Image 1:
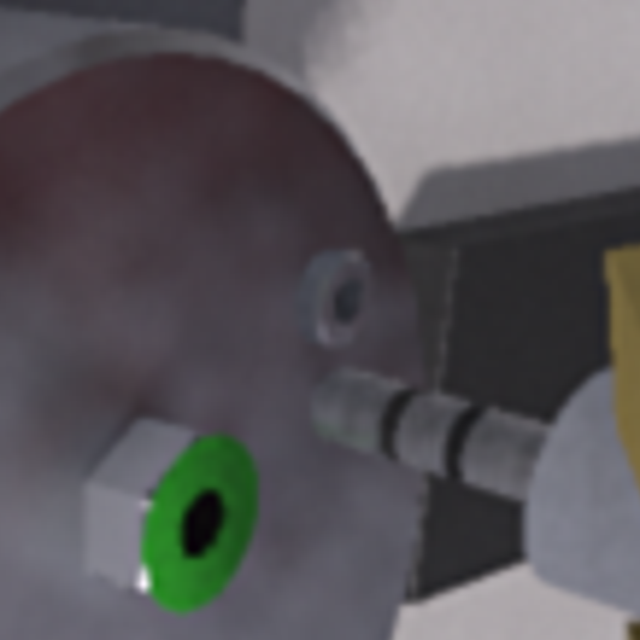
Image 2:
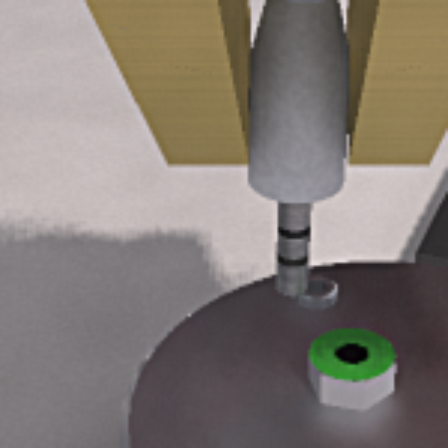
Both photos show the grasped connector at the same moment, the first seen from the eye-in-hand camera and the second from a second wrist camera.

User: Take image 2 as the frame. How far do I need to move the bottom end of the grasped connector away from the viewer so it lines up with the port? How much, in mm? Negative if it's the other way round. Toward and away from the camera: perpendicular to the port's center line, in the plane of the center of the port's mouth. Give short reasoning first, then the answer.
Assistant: Image 2: tip at x=291, y=290, port at x=352, y=353
Image 1: tip at x=326, y=400, port at x=201, y=524
Let g be the gap along the axis, d the offset away from image 2's camera, and s the offset to the right in image 2
s ≈ -6.7 mm
In image 2 it looks 6.6 mm out along the axis: 0.8 g + 0.6 d + 0.02 s = 6.6
In image 1 it looks -7.5 mm across the axis (down is positive): -0.64 d + 0.76 s = -7.5
Solving: g = 5.6 mm, d = 3.8 mm
Answer: -3.8

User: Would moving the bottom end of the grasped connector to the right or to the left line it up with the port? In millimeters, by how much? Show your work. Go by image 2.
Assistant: Tip at x=291, y=290, port at x=352, y=353
Gap along the axis ≈ 5.7 mm
Pushed straight in, it lands at x=291, y=332
Its miss has a component of 61.1 px to the left
Scale that way ≈ 9.11 px/mm
Offset = 61.1 / 9.11 = 6.7 mm
Answer: Right, 6.7 mm

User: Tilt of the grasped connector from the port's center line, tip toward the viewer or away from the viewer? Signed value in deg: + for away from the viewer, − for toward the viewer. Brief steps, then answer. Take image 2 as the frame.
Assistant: Tip at x=291, y=290
30 mm back along its center line: x=301, y=34
If it were straight, that would be at x=292, y=31
The difference has a component of 2.7 px toward the viewer
At about 3.83 px/mm, that's 2.7 / 3.83 = 0.7 mm
Its back end leans asin(0.7 / 30) = 1° that way, so its tip points away from the viewer
Answer: 1
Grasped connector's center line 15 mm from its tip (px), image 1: x=609, y=485
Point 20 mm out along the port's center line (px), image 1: x=559, y=636
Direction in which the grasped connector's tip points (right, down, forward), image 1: [-0.68, -0.31, 0.66]
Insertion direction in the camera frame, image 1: [-0.69, -0.27, 0.67]
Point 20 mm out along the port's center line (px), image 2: x=357, y=192
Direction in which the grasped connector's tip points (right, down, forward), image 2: [-0.03, 0.87, 0.50]
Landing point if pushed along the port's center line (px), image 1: x=231, y=375

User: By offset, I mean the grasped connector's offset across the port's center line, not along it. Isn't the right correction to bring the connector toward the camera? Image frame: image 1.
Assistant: No
